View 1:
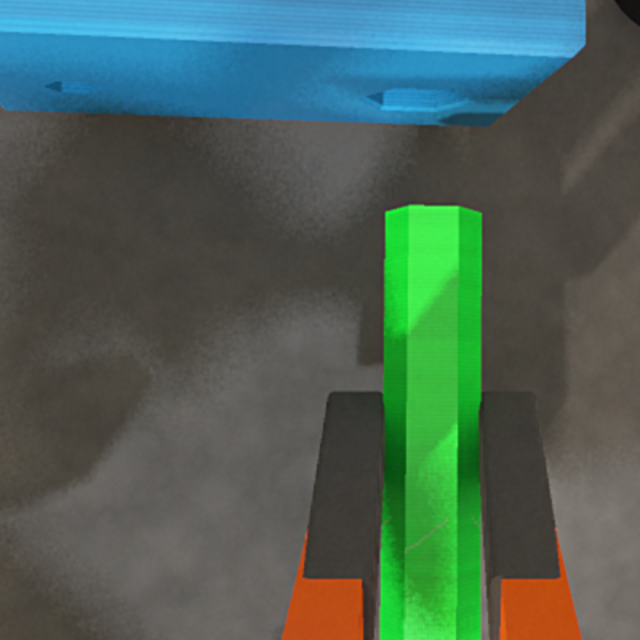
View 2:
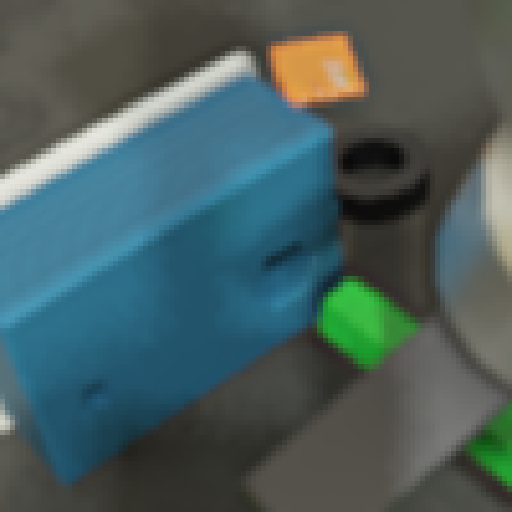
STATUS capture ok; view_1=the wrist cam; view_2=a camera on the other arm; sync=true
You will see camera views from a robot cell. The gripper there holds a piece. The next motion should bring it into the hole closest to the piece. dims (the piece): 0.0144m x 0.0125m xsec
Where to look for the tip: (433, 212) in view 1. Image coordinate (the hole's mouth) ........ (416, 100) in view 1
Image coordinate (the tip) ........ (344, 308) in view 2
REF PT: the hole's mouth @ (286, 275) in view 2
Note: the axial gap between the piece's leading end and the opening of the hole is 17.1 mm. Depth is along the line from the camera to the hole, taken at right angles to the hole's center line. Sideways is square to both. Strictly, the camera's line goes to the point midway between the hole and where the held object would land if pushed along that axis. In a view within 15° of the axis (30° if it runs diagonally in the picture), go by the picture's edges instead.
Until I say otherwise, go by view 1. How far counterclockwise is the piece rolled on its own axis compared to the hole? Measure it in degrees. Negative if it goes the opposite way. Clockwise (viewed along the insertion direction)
10
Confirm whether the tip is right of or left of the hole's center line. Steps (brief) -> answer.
Tip at (433, 212), hole at (416, 100)
Gap along the axis ≈ 17.1 mm
Pushed straight in, it lands at (433, 100)
Its miss has a component of 16.6 px right
Scale that way ≈ 6.57 px/mm
Offset = 16.6 / 6.57 = 2.5 mm
So: right
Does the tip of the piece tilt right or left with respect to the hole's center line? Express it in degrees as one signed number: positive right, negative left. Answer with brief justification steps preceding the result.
Tip at (433, 212)
50 mm back along its center line: (430, 554)
If it were straight, that would be at (433, 552)
The difference has a component of 3.0 px left
At about 6.88 px/mm, that's 3.0 / 6.88 = 0.4 mm
Its back end leans asin(0.4 / 50) = 0° that way
So: 0
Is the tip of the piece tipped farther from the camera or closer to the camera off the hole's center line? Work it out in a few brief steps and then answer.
Tip at (433, 212)
50 mm back along its center line: (430, 554)
If it were straight, that would be at (433, 552)
The difference has a component of 1.9 px closer to the camera
At about 1.14 px/mm, that's 1.9 / 1.14 = 1.7 mm
Its back end leans asin(1.7 / 50) = 2° that way, so its tip points farther from the camera
So: farther
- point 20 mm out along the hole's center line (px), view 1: (416, 231)
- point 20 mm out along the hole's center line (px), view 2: (344, 322)
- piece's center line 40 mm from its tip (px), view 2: (473, 410)
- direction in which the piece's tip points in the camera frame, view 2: [-0.68, -0.54, 0.49]
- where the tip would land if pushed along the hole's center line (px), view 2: (294, 269)
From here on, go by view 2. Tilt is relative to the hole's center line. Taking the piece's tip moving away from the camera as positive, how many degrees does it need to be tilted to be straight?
-2°
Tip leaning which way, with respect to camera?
Away from the camera.
